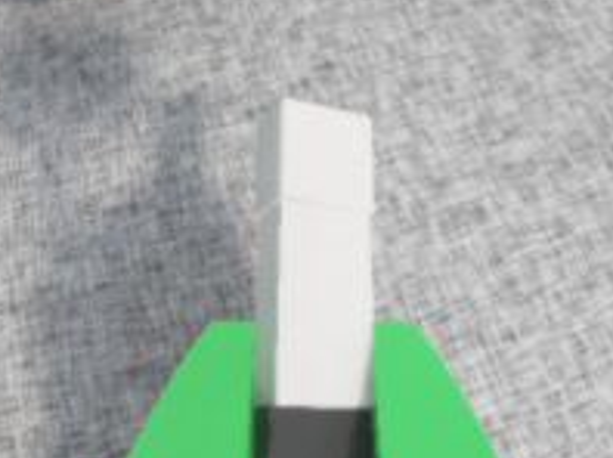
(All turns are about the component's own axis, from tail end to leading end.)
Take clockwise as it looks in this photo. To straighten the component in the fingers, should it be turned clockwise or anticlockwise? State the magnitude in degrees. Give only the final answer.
26 deg anticlockwise
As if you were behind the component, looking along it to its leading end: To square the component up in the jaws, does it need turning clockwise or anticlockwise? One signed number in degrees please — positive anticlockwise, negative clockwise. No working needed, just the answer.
+26
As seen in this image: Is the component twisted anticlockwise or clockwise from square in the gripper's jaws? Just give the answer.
Clockwise
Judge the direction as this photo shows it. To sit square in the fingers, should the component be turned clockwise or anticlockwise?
Anticlockwise
